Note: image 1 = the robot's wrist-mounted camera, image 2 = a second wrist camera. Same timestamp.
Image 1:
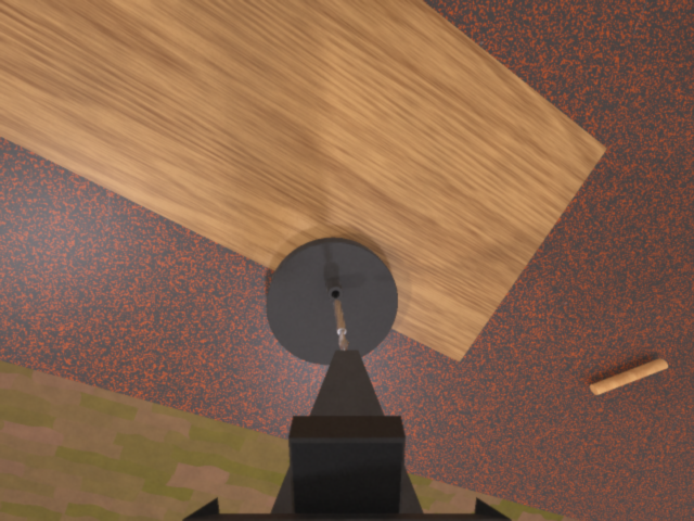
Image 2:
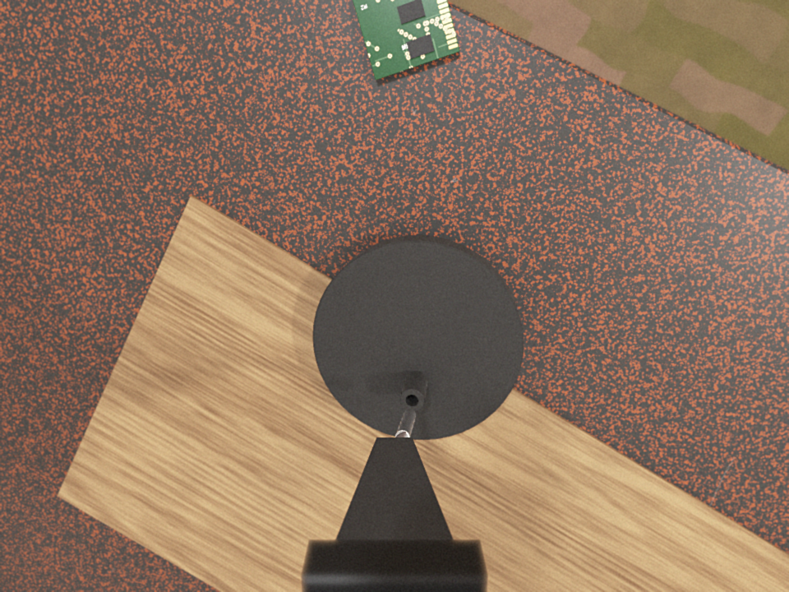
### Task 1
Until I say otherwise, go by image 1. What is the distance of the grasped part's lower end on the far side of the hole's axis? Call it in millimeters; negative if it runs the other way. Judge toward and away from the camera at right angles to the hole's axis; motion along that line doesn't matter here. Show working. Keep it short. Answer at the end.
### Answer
Image 1: leading end at [336, 302], hole at [335, 294]
Image 2: leading end at [409, 414], hole at [411, 400]
Let g be the gap along the axis, d the offset away from image 1's camera, and s the offset to the right in image 1
s ≈ -0.7 mm
In image 1 it looks 5.4 mm out along the axis: 0.37 g + 0.93 d = 5.4
In image 2 it looks 5.6 mm out along the axis: 0.46 g - 0.8 d + 0.38 s = 5.6
Solving: g = 13.5 mm, d = 0.4 mm
Answer: 0.4
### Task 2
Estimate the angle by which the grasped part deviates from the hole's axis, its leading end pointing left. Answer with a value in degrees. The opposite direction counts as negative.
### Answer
-3
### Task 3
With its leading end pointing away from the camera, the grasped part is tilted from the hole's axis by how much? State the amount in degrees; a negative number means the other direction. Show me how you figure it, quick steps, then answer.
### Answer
If it were straight, the grasped part would be seen about 23° from end-on
It's seen about 35° from end-on
Its tail end leans 35 - 23 = 12° farther from the camera, so its leading end points closer to the camera
Answer: -12
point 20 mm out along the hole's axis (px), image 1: [339, 306]
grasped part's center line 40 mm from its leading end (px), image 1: [344, 346]
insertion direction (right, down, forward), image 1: [-0.13, -0.27, 0.95]
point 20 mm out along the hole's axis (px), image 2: [406, 423]
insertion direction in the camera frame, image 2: [0.13, -0.27, 0.95]
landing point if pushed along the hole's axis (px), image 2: [413, 399]
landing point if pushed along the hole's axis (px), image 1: [334, 295]
